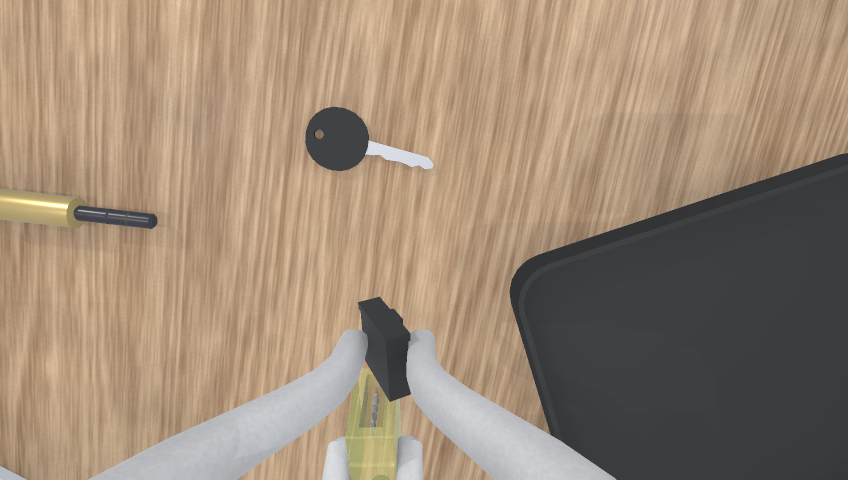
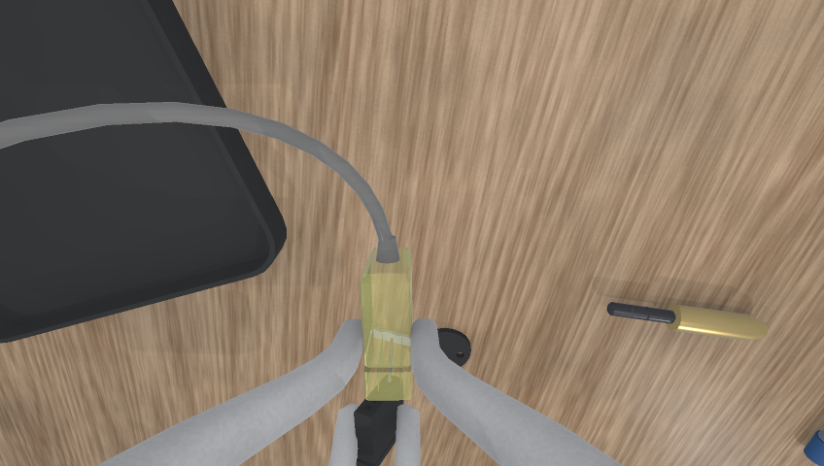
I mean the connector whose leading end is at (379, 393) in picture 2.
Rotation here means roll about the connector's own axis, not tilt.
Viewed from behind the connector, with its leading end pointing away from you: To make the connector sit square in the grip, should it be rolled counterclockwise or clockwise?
clockwise
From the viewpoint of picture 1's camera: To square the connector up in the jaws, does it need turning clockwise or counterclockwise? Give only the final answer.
clockwise
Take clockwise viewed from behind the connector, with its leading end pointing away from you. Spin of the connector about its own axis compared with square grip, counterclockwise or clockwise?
counterclockwise
